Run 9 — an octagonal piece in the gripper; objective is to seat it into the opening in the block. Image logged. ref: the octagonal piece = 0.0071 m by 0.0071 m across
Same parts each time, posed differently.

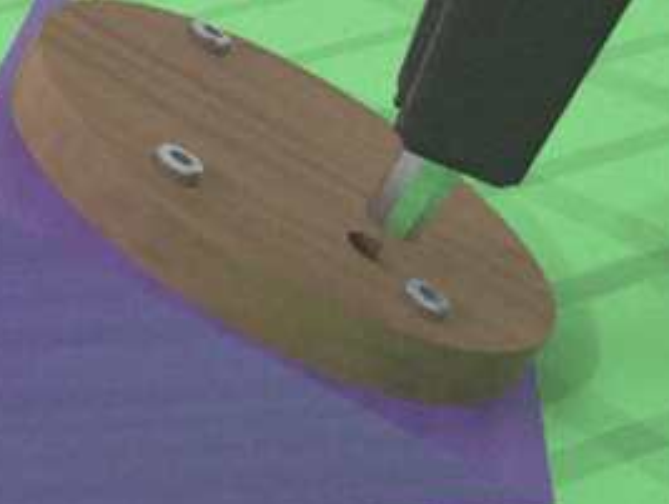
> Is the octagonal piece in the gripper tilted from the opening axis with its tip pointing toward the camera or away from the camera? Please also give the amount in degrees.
0°

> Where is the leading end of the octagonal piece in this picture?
(390, 224)

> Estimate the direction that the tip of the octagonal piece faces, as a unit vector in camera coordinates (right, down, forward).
[-0.47, 0.72, 0.51]

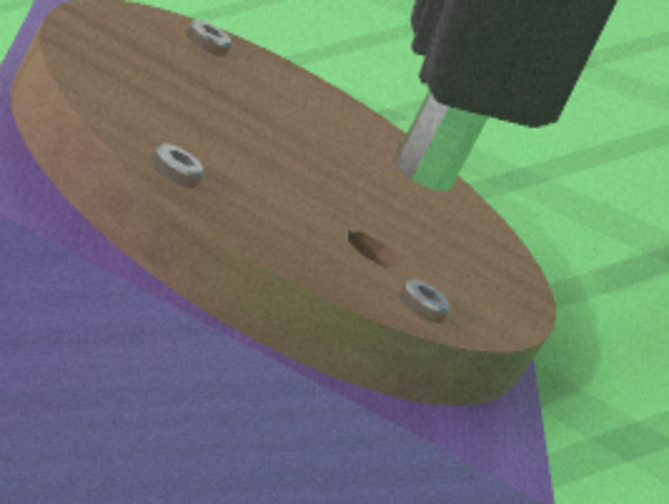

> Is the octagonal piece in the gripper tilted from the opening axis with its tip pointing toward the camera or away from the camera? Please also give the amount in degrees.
3° away

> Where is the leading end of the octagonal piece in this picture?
(422, 173)

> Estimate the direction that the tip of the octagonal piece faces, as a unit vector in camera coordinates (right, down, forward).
[-0.38, 0.75, 0.55]

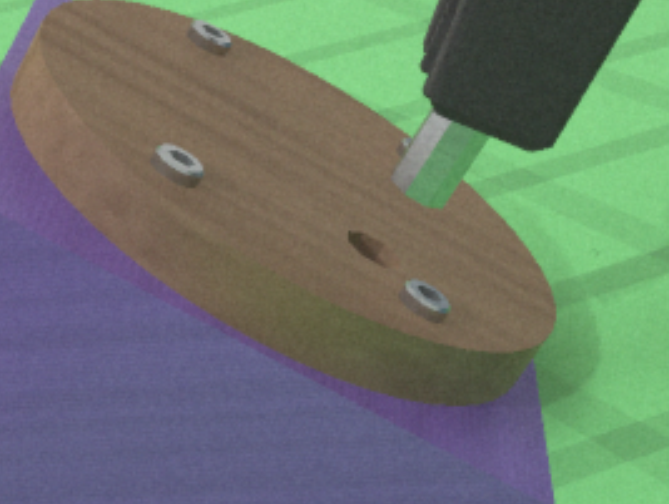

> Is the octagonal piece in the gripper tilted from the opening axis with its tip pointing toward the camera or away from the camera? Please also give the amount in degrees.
1° away

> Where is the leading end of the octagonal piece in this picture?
(416, 189)

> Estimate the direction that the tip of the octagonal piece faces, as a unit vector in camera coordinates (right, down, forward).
[-0.47, 0.71, 0.53]
